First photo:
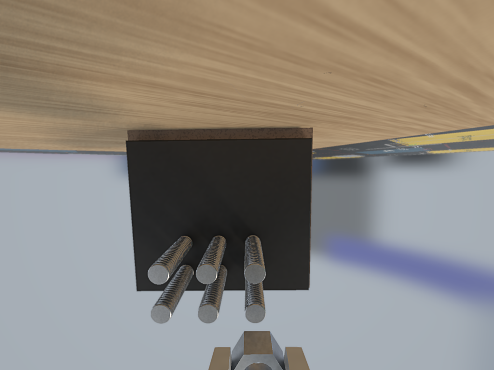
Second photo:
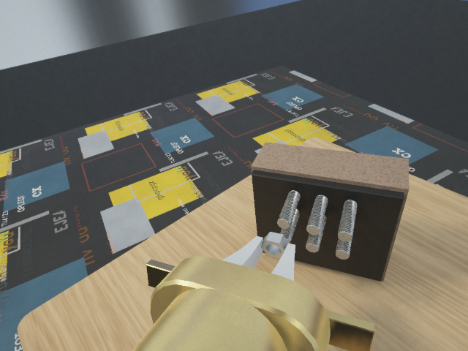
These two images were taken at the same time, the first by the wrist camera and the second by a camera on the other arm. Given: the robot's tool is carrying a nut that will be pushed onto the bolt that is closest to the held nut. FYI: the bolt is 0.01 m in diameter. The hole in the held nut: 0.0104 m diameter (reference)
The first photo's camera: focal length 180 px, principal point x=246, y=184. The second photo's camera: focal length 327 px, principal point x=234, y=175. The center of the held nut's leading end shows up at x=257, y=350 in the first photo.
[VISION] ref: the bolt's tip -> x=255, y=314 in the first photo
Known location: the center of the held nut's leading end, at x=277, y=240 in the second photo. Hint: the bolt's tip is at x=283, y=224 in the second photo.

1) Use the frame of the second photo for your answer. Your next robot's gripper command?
It's lined up and straight, so slide it straight on.
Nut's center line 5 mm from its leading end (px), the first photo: x=257, y=365
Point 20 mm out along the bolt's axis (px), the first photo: x=257, y=360
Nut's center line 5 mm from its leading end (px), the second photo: x=274, y=245
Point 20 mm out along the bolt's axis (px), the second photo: x=275, y=244
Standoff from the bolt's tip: 16 mm
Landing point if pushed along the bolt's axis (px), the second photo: x=283, y=224
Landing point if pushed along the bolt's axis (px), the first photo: x=255, y=314
